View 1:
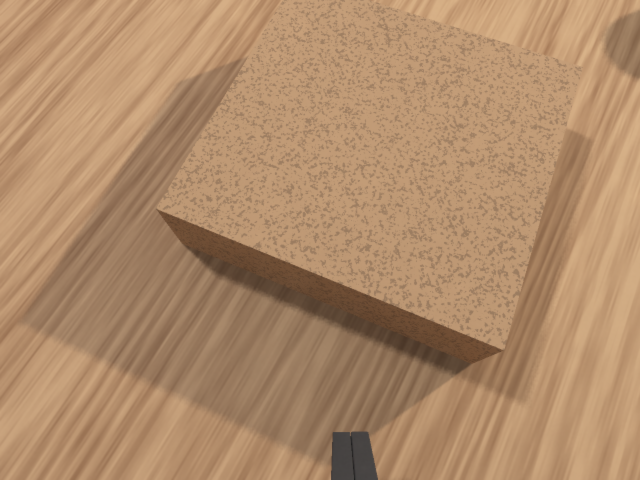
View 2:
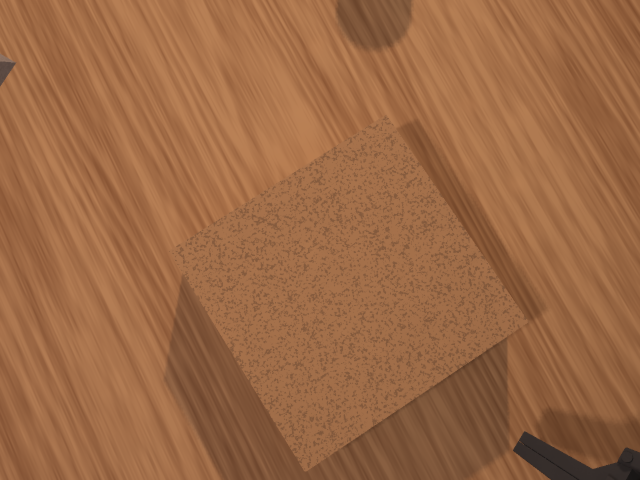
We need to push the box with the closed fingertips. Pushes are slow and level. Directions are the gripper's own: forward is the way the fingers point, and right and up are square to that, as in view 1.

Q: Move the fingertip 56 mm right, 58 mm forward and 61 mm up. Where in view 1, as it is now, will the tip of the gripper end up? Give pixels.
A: (485, 219)

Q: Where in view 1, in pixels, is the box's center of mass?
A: (378, 157)

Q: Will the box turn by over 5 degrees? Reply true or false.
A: true

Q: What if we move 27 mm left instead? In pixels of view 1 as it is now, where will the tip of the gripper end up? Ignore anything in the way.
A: (268, 454)
